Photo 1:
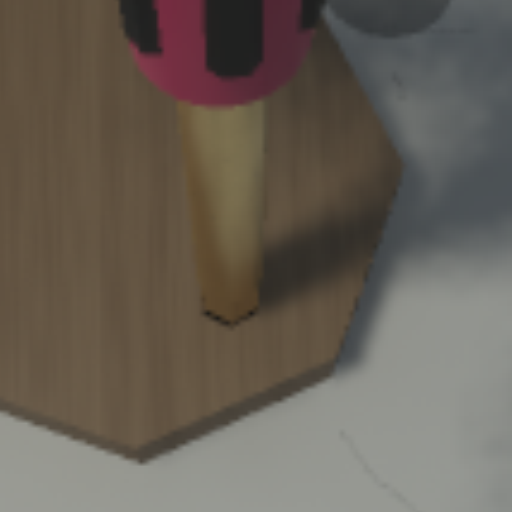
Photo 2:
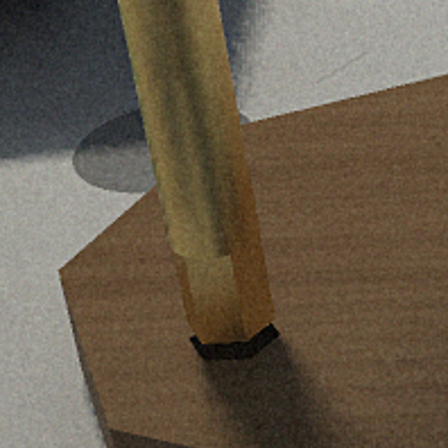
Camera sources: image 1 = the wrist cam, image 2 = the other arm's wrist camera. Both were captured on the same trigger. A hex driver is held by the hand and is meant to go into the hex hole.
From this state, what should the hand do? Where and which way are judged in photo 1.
It's lined up and straight, so guide it straight in.

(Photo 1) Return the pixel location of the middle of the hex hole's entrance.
[230, 296]

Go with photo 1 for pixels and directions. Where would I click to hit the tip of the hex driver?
[230, 293]

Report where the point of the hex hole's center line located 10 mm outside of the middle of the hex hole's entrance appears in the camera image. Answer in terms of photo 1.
[229, 274]

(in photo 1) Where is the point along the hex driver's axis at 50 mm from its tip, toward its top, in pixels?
[224, 149]

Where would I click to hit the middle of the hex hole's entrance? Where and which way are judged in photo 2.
[234, 336]

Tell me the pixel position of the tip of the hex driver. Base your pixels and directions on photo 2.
[232, 324]

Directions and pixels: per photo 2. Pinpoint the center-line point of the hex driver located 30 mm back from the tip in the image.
[175, 40]

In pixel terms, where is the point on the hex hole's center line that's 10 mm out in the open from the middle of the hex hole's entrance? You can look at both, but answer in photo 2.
[216, 246]

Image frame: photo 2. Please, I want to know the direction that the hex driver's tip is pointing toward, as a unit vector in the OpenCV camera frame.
[0.09, 0.86, 0.51]

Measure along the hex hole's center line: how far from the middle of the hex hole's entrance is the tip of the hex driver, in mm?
1.3 mm

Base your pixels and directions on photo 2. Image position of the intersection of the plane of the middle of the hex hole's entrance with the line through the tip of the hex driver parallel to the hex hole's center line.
[234, 336]

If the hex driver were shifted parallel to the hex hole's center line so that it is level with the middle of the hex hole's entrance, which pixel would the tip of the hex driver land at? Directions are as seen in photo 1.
[230, 296]
